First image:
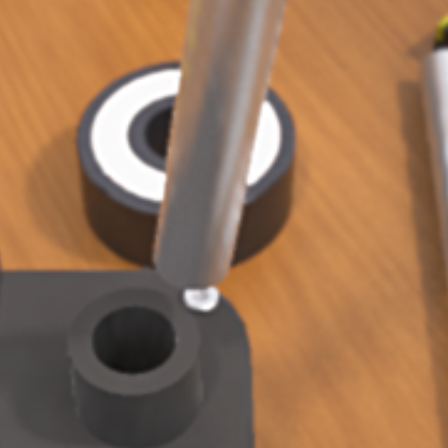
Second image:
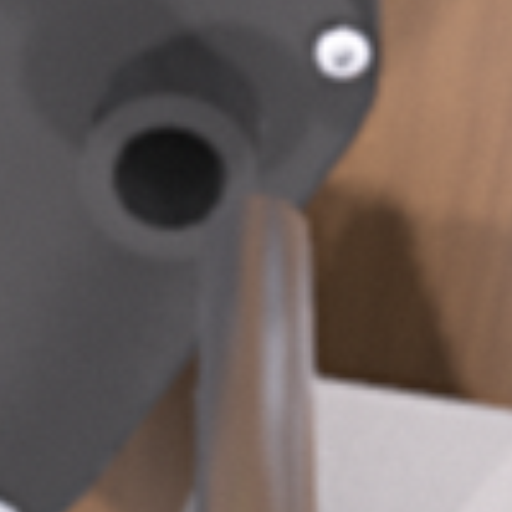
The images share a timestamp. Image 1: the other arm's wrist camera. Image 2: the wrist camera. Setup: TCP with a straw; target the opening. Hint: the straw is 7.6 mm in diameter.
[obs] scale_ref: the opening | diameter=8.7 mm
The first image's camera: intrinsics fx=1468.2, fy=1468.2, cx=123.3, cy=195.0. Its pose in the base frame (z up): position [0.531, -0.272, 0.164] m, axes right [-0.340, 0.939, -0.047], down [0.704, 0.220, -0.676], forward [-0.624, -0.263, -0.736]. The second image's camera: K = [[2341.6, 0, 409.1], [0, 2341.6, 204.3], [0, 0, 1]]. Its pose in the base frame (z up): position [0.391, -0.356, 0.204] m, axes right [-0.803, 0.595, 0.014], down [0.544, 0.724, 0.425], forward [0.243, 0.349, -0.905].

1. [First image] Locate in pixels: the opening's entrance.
x=133, y=339
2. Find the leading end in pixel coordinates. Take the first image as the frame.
x=191, y=259
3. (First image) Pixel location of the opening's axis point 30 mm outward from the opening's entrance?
x=119, y=132
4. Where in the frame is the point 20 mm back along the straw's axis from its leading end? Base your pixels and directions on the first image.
x=214, y=129
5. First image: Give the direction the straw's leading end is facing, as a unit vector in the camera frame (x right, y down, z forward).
[-0.06, 0.61, 0.79]
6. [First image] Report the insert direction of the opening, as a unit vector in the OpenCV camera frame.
[0.05, 0.68, 0.74]
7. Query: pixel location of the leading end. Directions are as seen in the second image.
x=255, y=237
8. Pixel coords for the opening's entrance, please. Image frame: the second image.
x=169, y=178
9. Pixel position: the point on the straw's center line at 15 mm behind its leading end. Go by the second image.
x=256, y=362
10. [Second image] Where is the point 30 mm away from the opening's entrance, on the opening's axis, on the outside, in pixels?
x=132, y=373
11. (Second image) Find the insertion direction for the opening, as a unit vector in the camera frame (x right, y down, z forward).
[-0.01, -0.42, 0.91]
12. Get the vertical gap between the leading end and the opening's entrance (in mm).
9
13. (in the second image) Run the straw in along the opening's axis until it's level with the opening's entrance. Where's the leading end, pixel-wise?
x=260, y=187
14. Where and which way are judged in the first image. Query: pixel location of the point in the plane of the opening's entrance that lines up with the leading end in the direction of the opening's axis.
x=193, y=313
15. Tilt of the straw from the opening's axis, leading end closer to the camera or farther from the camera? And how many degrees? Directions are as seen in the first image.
5 degrees farther
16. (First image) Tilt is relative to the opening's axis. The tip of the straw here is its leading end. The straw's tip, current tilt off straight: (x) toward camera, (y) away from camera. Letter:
y
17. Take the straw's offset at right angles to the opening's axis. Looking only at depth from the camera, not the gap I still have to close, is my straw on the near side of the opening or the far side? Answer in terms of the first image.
It's on the far side.
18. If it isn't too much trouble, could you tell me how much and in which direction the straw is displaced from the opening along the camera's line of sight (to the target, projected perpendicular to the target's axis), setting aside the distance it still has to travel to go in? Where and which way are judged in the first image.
3 mm away from the camera
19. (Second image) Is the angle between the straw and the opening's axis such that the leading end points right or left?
Left
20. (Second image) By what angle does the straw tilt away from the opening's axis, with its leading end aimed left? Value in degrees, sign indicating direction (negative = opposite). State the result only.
4
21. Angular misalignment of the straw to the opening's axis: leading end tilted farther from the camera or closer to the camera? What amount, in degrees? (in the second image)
7 degrees closer
